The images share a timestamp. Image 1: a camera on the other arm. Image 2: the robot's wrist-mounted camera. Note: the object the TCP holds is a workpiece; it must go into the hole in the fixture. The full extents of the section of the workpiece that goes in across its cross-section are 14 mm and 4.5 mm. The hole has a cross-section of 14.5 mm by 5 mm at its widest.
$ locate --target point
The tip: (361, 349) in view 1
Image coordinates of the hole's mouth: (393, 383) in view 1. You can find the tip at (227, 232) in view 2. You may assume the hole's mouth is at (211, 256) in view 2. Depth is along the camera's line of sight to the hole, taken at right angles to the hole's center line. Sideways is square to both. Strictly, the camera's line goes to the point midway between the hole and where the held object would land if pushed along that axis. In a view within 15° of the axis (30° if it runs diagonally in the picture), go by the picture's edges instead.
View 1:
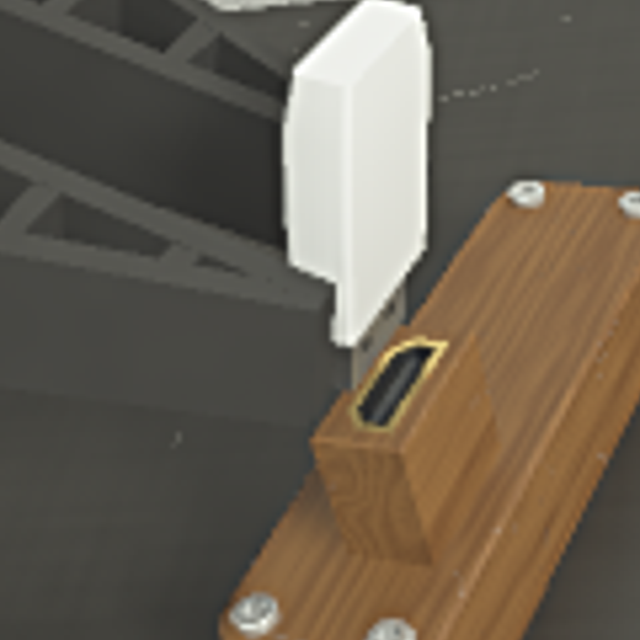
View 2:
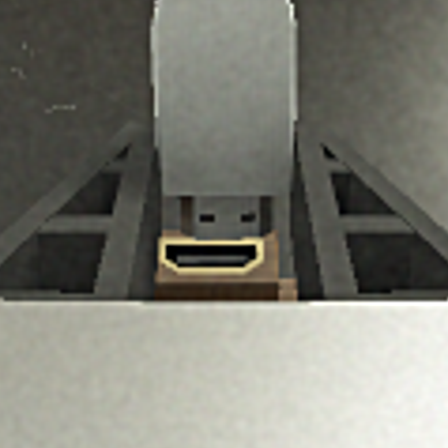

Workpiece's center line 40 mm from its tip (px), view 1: (358, 43)
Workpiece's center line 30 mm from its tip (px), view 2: (223, 52)
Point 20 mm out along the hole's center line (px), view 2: (208, 164)
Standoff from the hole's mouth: 6.8 mm
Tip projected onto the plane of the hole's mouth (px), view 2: (227, 262)
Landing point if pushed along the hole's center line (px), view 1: (374, 396)
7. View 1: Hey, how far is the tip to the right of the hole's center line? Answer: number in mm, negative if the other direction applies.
-2.6
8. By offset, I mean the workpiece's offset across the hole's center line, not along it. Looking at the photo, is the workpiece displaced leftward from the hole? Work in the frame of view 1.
Yes
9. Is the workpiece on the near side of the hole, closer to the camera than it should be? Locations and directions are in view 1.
Yes
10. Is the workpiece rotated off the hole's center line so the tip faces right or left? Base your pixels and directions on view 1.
Left
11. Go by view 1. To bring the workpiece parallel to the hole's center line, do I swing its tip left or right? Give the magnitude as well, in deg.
Right, 10°
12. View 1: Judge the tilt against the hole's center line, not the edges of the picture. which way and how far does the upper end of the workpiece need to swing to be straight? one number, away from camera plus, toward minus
+7°
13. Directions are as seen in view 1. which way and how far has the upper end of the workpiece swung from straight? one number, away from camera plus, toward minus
-7°
